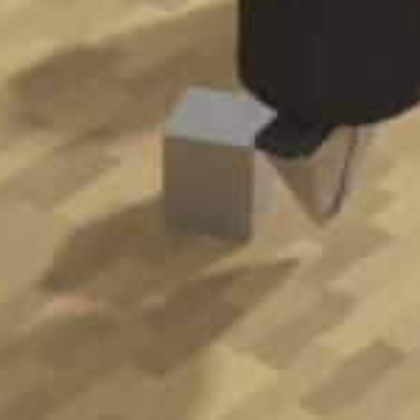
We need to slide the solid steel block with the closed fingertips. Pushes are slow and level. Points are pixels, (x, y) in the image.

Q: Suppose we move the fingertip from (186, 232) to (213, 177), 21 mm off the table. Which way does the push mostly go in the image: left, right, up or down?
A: up

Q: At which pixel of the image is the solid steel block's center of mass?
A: (219, 164)

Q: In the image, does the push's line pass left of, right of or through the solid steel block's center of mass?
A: Through it

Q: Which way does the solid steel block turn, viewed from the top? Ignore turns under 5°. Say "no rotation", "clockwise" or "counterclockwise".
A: no rotation
